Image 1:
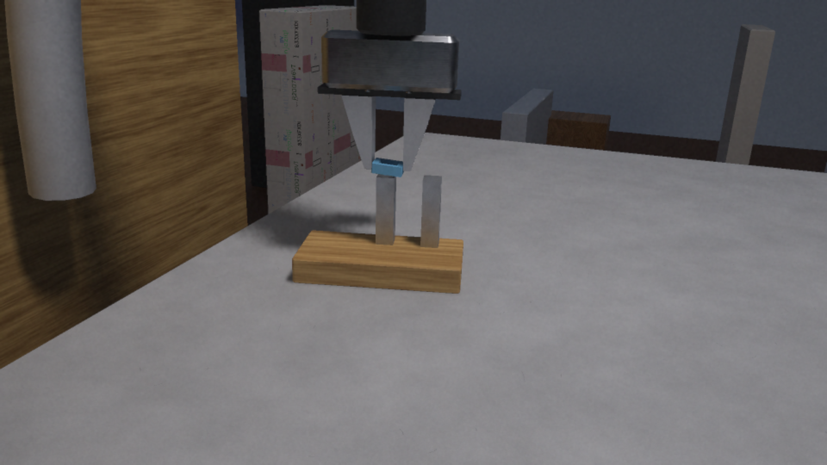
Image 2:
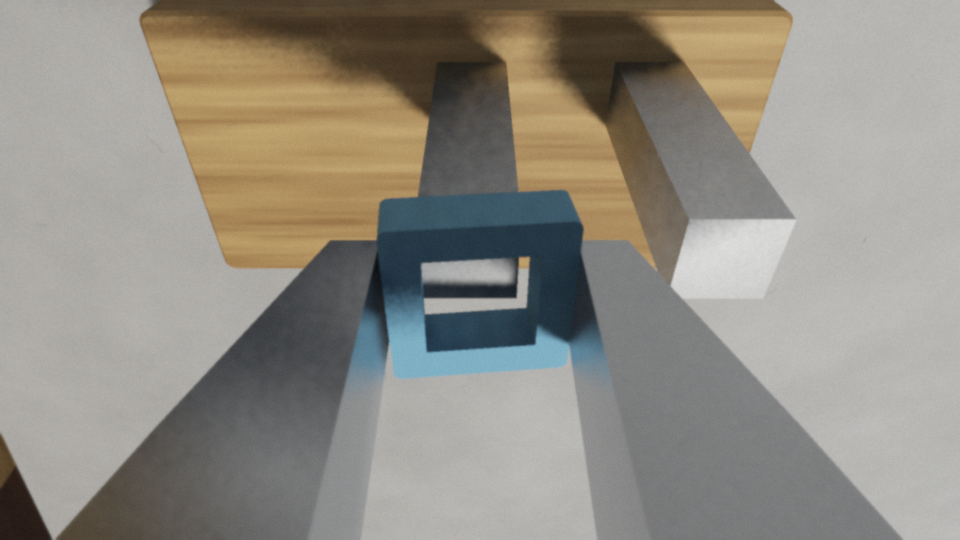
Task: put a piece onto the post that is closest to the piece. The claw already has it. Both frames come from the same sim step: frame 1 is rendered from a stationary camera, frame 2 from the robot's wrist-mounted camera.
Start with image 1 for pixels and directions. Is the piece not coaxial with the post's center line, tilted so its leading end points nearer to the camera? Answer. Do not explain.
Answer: yes
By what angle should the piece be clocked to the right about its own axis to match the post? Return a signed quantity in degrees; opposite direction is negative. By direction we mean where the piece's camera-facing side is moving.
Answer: 0
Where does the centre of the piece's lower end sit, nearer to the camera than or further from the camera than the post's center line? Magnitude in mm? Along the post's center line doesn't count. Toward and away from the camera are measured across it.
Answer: further, 0.5 mm
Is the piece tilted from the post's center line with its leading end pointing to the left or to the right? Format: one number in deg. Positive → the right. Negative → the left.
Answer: -6
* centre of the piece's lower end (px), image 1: [387, 172]
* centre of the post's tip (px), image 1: [386, 175]
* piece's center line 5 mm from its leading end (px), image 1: [388, 166]
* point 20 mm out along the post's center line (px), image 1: [386, 153]
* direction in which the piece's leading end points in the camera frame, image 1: [-0.13, 0.94, 0.30]
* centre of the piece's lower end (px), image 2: [475, 270]
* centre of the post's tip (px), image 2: [468, 261]
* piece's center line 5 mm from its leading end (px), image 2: [478, 290]
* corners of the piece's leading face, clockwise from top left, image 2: [377, 197], [570, 188], [555, 329], [395, 340]
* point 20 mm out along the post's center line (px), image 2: [466, 358]
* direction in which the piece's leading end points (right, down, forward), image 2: [-0.10, -0.60, 0.79]
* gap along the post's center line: 2.9 mm
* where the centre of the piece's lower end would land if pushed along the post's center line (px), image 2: [475, 258]
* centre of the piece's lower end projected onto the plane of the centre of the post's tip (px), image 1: [387, 175]
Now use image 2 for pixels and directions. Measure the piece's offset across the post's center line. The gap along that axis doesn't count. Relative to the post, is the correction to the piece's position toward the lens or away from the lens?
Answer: Away from the lens
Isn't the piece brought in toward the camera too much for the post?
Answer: Yes
